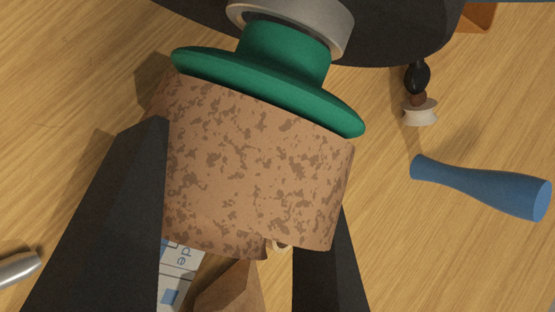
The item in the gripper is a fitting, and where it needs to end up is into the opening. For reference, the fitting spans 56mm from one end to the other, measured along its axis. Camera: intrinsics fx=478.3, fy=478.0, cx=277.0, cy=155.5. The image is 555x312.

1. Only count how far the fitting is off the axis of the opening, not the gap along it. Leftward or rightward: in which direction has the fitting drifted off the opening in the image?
Rightward

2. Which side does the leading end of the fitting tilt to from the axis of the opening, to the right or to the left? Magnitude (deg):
1° right

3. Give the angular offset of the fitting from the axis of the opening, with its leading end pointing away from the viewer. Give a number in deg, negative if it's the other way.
-1

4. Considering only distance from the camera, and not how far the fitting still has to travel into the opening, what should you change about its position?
Move it farther from the camera

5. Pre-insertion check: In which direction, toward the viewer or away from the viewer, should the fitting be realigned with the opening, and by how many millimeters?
Away from the viewer, 2 mm
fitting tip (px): (289, 40)
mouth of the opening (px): (283, 35)
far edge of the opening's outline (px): (279, 46)
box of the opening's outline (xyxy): [239, 13, 327, 55]
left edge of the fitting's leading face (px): (248, 23)
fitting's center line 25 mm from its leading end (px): (254, 130)
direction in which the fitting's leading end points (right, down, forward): [0.36, -0.93, 0.02]
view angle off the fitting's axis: 76°
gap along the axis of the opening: 1 mm
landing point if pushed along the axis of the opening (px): (291, 36)
